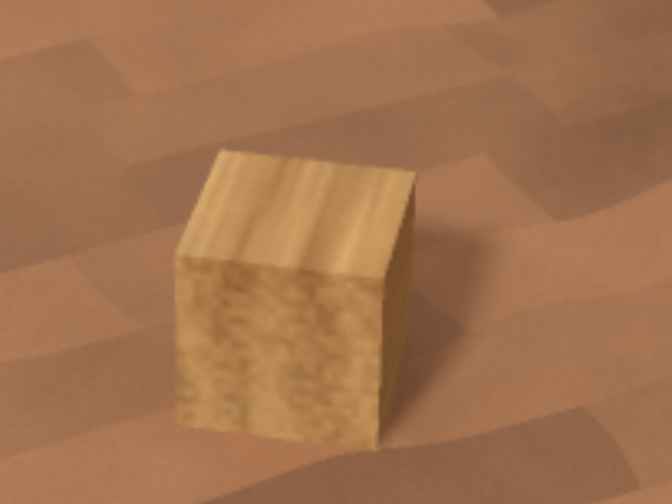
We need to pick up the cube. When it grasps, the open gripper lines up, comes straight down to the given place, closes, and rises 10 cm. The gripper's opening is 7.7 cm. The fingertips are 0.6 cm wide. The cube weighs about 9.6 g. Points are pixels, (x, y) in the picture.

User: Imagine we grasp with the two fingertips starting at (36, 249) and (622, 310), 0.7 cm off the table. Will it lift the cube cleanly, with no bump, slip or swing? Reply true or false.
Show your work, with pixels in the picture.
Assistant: Way in: clear.
The fingers overlap it by 1.8 cm from their tips.
Width at the pads: 2.4 cm
Once gripped, the pads press on it head-on.
Weight: about 9.6 g
Center of mass: (297, 297), 1.2 cm horizontally from the middle of where it's gripped
The pads can hold that.
Answer: true
